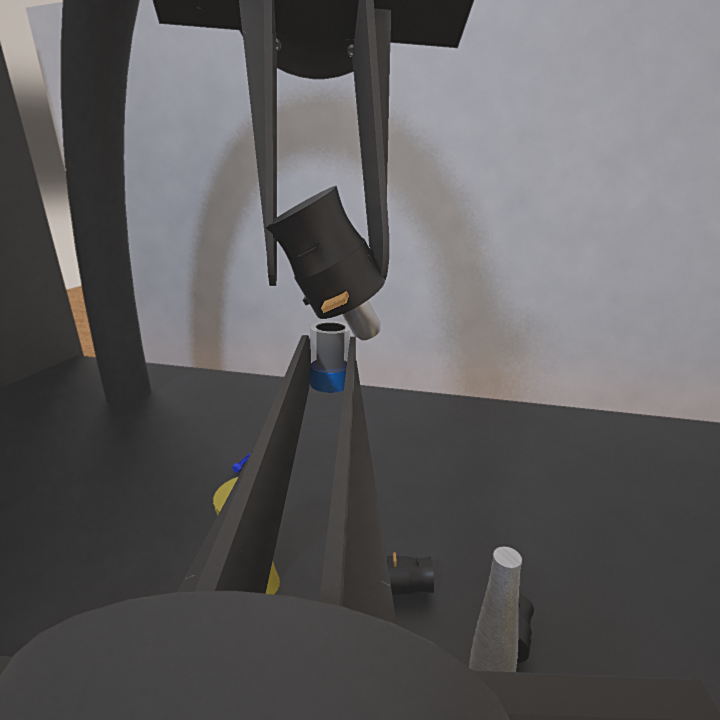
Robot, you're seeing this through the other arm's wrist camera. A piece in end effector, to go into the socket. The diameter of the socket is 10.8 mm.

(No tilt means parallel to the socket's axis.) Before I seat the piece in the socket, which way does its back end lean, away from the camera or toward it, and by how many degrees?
Toward the camera, by 5 degrees.

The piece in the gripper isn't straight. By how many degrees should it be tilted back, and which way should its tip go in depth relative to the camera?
5°, tip toward the camera

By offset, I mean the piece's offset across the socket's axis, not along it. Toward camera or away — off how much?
18 mm toward the camera.

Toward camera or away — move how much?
18 mm away from the camera.

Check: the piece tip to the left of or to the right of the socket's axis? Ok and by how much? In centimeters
Right, 1.4 cm

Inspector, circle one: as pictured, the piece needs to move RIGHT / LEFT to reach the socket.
Left

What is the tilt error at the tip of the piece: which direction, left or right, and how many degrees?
Right, 29°
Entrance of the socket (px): [330, 326]
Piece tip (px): [370, 333]
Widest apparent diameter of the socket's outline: 28 px
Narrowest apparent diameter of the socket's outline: 9 px
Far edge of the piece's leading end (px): [369, 329]
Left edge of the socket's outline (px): [316, 326]
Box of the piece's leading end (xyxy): [360, 327, 380, 340]
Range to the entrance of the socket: 17.1 cm
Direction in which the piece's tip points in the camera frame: [0.46, 0.79, 0.41]
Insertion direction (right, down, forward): [-0.04, 0.93, 0.37]
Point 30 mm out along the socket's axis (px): [331, 246]
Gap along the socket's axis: 0.4 cm
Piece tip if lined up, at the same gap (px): [330, 317]
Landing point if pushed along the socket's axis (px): [370, 343]
